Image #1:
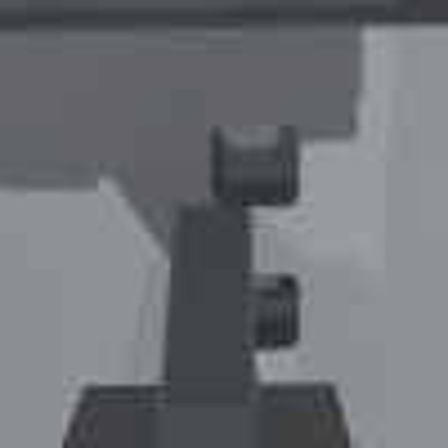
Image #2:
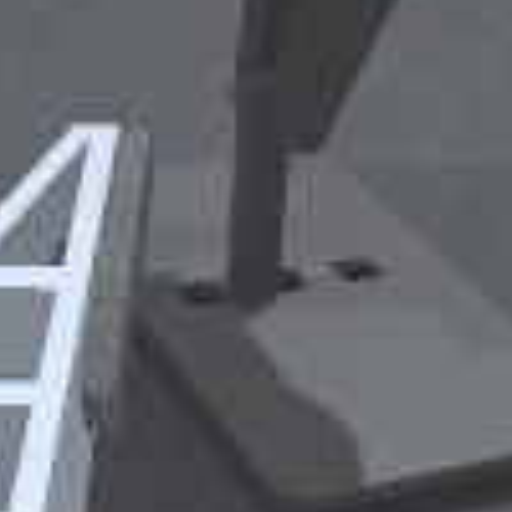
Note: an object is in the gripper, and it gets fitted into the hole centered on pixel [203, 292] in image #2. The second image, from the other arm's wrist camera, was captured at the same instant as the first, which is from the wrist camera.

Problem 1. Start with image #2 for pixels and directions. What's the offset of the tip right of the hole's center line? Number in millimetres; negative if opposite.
9.6
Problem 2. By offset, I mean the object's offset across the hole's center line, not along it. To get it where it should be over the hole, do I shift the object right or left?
left
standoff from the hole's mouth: 1.4 mm
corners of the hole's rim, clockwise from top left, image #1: [211, 127], [298, 125], [298, 206], [213, 208]
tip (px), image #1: [213, 244]
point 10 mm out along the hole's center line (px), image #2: [206, 248]
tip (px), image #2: [251, 290]
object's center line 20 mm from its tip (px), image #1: [211, 323]
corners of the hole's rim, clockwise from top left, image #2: [173, 284], [216, 278], [234, 299], [191, 306]
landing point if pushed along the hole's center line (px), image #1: [213, 239]
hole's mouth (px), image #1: [255, 167]
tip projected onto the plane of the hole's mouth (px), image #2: [251, 296]
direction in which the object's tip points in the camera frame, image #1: [0.00, -0.50, 0.87]
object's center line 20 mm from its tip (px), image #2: [258, 201]
